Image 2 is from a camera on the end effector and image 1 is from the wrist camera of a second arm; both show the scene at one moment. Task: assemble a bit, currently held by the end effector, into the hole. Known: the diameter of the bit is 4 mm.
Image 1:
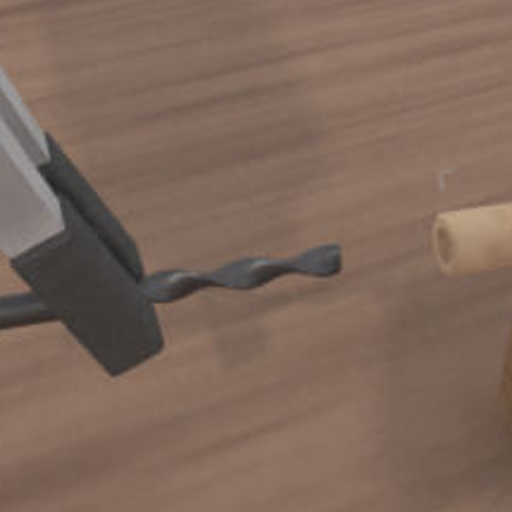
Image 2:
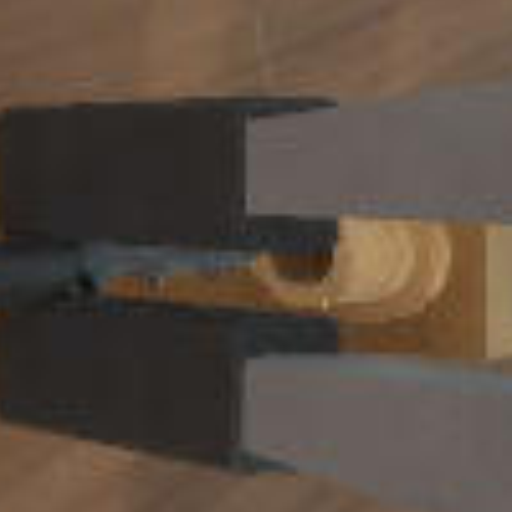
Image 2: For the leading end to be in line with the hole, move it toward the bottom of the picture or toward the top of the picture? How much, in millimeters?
Down, 0.6 mm
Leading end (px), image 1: x=339, y=258
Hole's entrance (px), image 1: x=443, y=245
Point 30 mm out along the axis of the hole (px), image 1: x=214, y=281
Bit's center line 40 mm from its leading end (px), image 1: x=15, y=310
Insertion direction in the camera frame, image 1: [0.96, -0.13, 0.25]
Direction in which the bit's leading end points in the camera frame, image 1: [0.96, -0.13, 0.25]
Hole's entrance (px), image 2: x=301, y=257
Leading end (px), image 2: x=235, y=254
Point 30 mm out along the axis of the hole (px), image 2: x=145, y=269
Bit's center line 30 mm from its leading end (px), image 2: x=53, y=267
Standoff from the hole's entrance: 13.8 mm
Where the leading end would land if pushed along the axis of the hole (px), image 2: x=301, y=250
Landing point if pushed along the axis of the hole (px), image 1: x=441, y=242
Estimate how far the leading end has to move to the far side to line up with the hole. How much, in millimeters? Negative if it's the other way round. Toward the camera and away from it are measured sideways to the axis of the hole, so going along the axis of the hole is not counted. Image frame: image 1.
-0.5
